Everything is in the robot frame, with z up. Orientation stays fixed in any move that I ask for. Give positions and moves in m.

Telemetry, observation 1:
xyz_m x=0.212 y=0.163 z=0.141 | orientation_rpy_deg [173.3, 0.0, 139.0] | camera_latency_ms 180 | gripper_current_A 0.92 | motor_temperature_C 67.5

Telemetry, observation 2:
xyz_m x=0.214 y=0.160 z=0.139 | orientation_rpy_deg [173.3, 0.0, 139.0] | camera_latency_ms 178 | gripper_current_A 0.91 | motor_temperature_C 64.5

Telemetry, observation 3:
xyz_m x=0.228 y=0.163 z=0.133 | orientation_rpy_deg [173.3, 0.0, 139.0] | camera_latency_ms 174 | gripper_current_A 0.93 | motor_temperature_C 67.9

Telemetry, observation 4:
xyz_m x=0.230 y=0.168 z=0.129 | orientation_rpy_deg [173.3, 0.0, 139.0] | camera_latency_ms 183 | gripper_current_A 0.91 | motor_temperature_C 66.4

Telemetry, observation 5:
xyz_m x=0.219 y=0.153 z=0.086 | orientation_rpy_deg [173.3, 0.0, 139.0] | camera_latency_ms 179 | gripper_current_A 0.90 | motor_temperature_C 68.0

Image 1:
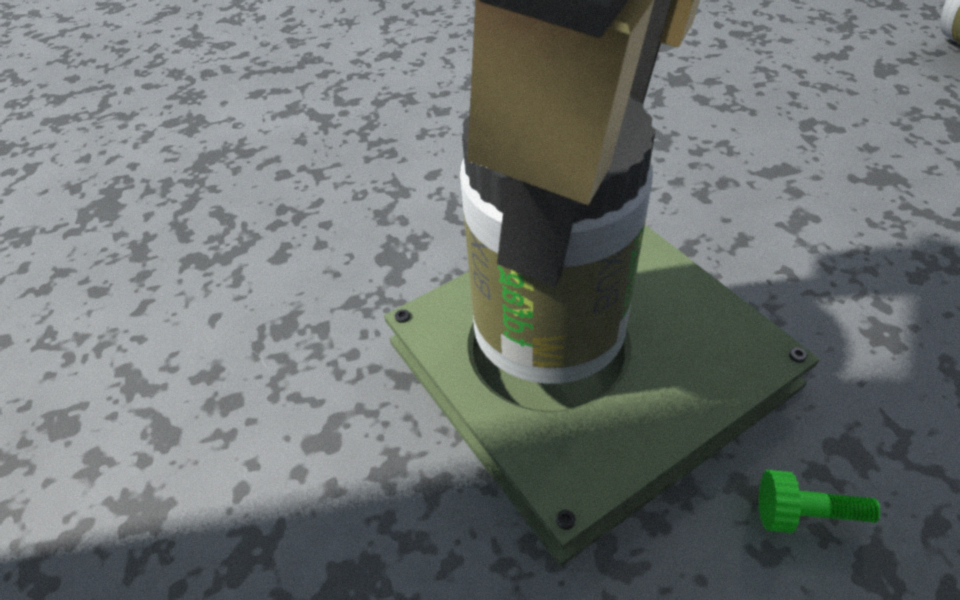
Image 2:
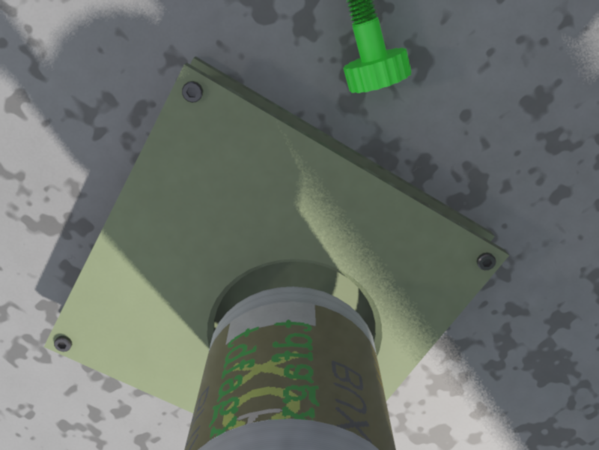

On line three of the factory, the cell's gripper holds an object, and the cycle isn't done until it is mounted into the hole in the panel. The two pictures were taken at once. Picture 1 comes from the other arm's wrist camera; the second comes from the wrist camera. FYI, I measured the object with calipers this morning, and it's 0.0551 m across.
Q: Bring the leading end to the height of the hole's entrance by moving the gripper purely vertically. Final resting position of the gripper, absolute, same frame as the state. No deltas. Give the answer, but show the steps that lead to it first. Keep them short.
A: Now at x=0.219 y=0.153 z=0.086
Move by x=0.000 y=0.000 z=-0.010
x: 0.219 + 0.000 = 0.219
y: 0.153 + 0.000 = 0.153
z: 0.086 - 0.010 = 0.076
Final answer: x=0.219 y=0.153 z=0.076

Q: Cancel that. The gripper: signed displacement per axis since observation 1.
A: x=0.007 y=-0.010 z=-0.055

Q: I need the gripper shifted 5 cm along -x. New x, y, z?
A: x=0.169 y=0.153 z=0.086

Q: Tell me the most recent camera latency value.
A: 179 ms
